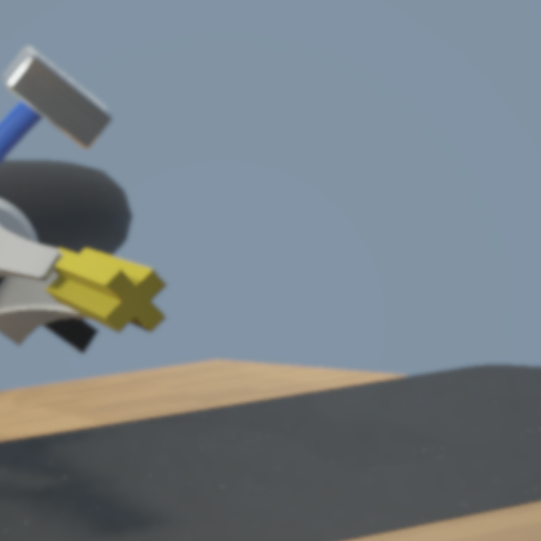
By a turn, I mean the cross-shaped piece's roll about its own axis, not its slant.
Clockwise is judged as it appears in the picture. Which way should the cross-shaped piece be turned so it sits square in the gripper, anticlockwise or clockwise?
Anticlockwise
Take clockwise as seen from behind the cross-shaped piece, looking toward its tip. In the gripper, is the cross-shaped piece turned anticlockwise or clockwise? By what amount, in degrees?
Anticlockwise, 10°
